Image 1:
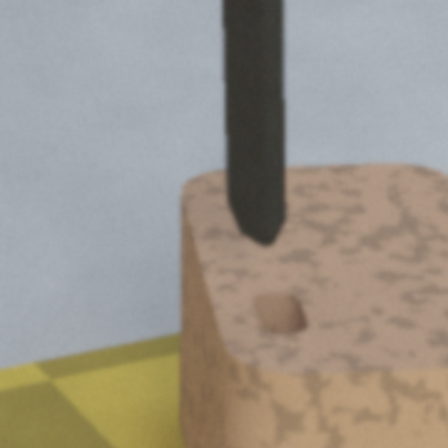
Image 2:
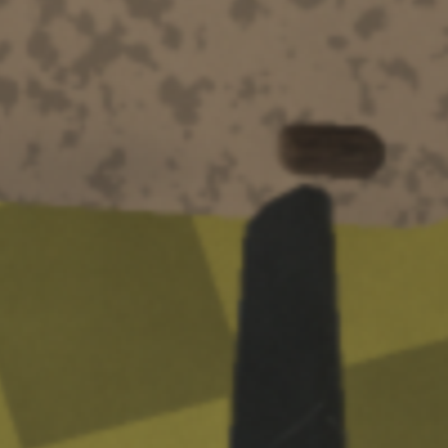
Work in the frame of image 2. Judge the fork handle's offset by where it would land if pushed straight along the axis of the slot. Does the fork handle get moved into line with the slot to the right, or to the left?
right
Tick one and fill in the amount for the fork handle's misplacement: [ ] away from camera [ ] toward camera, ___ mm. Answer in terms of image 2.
Away from camera, 3.5 mm
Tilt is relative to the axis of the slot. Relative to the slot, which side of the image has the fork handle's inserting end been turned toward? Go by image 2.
Left
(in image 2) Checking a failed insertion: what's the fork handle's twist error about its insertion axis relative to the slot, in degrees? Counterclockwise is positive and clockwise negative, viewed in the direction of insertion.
29°
